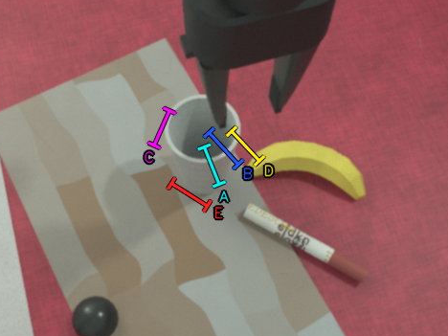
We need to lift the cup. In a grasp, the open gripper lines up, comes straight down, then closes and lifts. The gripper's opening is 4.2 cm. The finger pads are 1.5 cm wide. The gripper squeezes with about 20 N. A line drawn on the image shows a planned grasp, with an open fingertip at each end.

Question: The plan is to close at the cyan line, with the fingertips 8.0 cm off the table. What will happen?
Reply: It's held firmly, and lifts cleanly.
